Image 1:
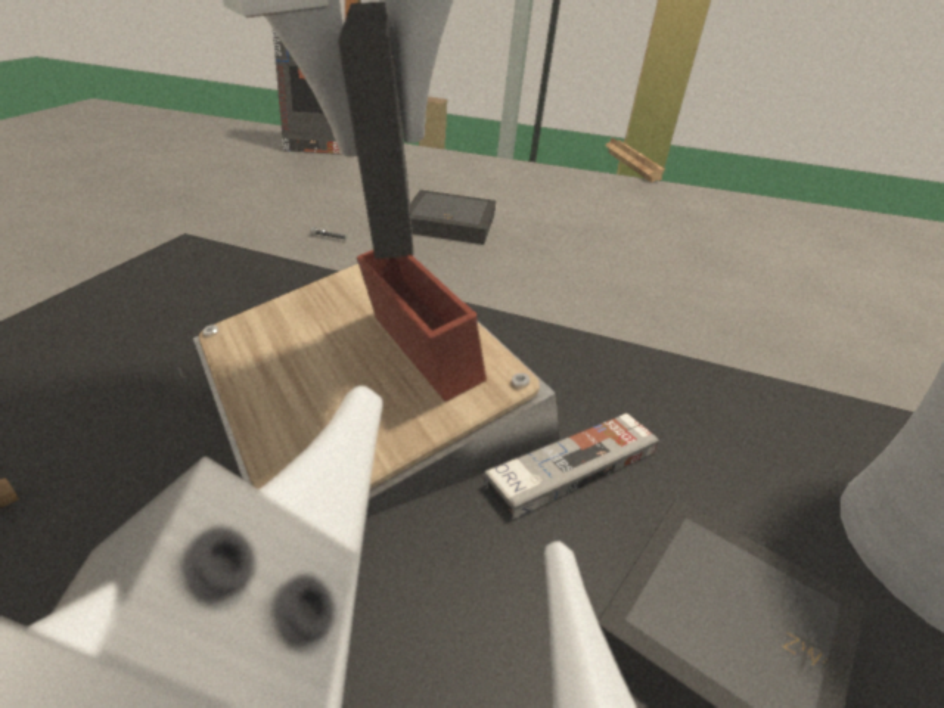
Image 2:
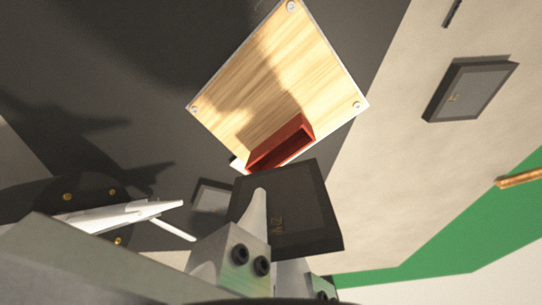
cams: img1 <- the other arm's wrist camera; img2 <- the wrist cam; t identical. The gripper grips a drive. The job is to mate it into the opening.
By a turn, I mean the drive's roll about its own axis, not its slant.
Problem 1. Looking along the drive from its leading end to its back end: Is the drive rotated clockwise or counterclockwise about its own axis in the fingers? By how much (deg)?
Counterclockwise, 24°
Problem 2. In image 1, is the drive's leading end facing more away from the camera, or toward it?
Away
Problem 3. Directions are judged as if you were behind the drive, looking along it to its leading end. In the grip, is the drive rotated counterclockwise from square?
No
